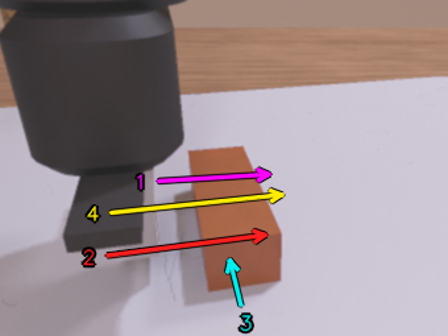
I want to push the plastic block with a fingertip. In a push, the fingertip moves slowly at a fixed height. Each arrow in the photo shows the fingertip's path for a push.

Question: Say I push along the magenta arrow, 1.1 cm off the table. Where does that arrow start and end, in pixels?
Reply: From (158, 181) to (268, 174)

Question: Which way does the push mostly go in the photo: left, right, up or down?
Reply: right

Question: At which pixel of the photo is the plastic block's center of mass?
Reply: (228, 207)

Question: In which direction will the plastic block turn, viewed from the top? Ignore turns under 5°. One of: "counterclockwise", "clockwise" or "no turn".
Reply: clockwise
